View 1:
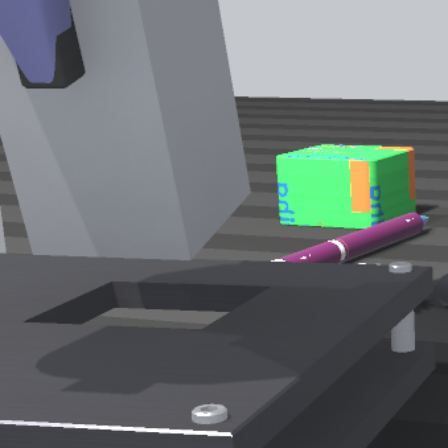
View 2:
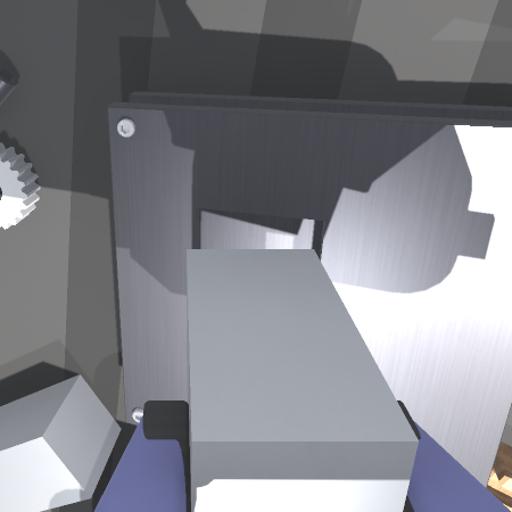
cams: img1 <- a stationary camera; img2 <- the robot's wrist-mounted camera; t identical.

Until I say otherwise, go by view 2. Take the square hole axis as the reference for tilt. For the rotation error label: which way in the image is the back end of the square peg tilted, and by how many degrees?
Right, 14.3°

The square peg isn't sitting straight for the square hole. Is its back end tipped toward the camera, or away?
Toward

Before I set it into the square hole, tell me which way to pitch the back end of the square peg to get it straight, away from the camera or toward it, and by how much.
Away from the camera by 1.9°
